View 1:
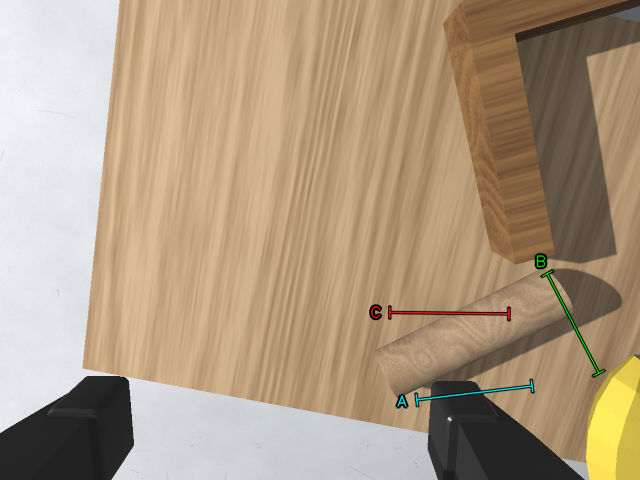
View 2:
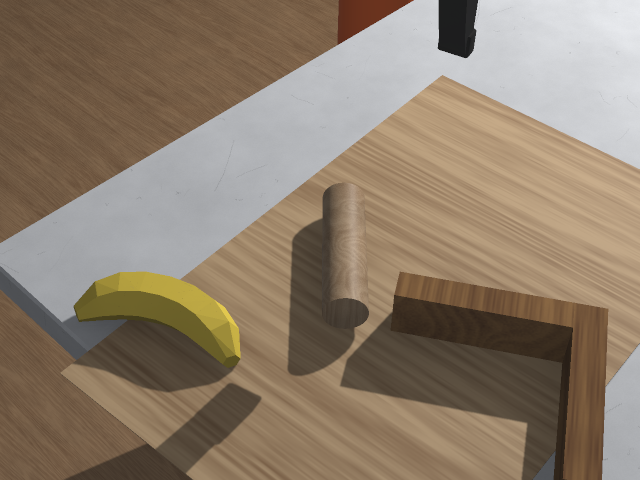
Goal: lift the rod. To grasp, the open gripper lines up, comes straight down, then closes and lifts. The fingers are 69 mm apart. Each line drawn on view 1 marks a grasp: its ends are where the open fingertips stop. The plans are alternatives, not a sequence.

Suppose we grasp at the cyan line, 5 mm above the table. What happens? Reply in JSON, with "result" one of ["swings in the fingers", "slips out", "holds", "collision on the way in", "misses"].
{"result": "misses"}

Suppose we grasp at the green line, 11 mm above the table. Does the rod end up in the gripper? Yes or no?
No
